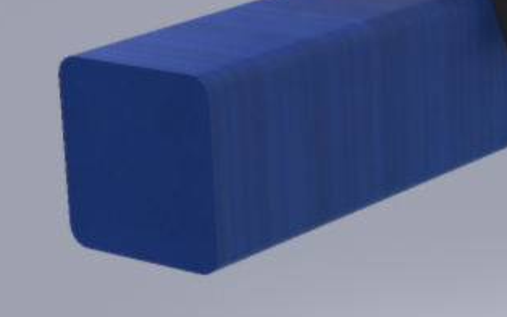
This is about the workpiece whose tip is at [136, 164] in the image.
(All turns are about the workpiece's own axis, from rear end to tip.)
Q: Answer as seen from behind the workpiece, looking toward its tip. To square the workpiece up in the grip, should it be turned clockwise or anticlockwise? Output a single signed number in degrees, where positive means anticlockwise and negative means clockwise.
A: -22
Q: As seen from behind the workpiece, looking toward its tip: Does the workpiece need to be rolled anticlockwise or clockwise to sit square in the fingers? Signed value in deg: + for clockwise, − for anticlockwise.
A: +22
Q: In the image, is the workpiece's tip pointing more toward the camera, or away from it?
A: Toward
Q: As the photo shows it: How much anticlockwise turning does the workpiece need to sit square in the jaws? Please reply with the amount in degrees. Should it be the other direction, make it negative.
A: +22
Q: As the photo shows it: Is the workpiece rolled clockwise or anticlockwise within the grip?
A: Clockwise
